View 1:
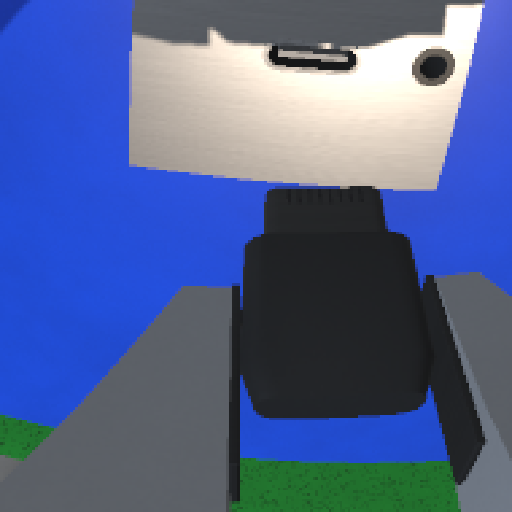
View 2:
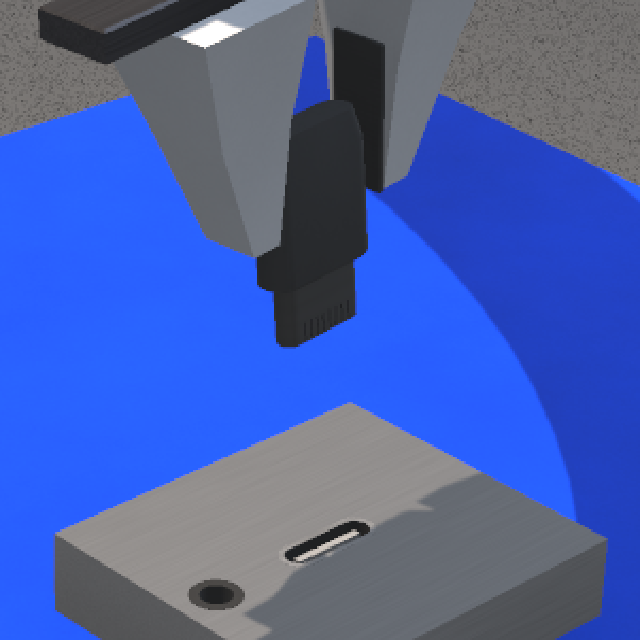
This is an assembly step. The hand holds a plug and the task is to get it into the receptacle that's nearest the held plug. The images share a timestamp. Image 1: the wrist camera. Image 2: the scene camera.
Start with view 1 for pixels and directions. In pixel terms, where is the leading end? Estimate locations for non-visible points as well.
(323, 196)
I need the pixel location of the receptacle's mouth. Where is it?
(313, 57)
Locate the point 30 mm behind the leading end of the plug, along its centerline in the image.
(336, 347)
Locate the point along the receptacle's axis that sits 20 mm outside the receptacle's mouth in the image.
(318, 104)
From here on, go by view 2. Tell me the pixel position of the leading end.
(316, 328)
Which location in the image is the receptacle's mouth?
(327, 542)
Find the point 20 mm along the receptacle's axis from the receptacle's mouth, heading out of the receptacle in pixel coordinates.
(331, 447)
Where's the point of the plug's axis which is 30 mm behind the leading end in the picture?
(308, 170)
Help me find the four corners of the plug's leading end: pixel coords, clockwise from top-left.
(270, 343), (340, 306), (361, 313), (292, 350)
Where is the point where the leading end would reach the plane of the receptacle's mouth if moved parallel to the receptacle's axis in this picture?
(309, 532)
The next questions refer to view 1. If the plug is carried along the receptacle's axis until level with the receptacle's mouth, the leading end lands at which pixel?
(311, 76)
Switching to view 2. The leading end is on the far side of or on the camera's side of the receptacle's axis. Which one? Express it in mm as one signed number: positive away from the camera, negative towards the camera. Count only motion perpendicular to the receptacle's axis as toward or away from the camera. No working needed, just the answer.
3
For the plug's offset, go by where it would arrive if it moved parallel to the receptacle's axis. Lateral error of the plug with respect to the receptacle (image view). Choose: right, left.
Left
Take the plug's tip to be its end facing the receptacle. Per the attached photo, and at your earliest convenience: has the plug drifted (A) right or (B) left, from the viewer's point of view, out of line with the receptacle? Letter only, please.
B
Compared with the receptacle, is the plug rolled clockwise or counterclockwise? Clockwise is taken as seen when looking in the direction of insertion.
counterclockwise
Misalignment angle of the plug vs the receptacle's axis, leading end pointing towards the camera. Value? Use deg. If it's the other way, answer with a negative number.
3
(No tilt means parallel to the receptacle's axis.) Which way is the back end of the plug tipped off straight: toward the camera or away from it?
The back end is tipped away from the camera.
